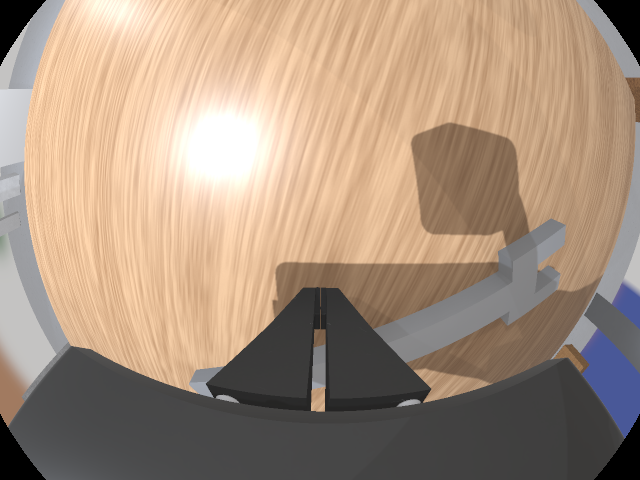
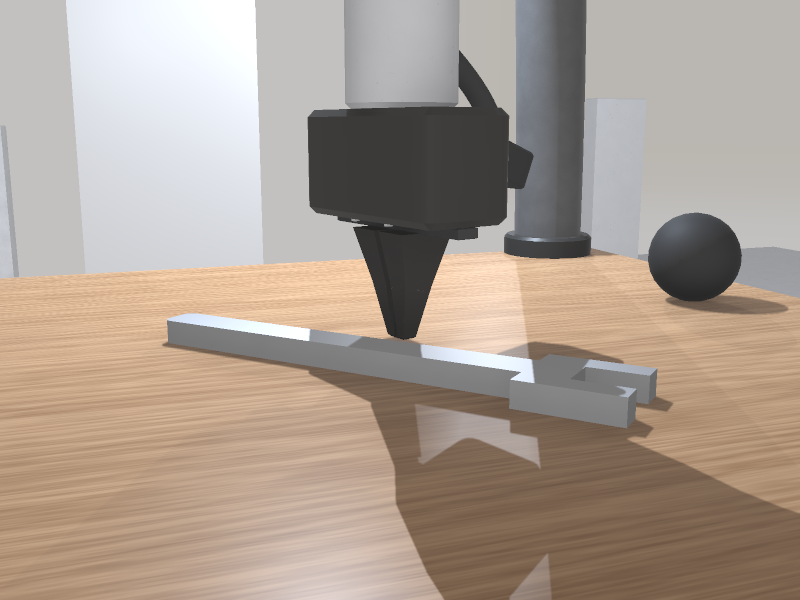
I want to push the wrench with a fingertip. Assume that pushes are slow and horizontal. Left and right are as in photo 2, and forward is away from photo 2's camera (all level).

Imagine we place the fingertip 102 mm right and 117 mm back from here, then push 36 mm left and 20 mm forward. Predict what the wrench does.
It slides along with almost no turn.
